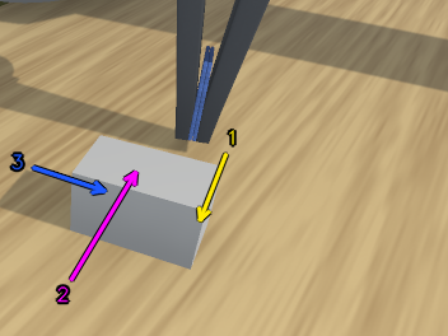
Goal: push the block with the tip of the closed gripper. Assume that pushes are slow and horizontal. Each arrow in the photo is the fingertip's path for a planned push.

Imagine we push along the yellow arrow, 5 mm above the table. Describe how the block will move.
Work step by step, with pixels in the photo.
The push goes from (225, 154) to (200, 219).
In the photo, it goes mostly down.
The center of mass is at (143, 199). Projected to the push's height, it's at (141, 215).
The push's line passes right of the center of mass.
Pushing down, right of the center of mass, turns it clockwise.
Answer: It slides, and turns clockwise by about 25° (seen from above).
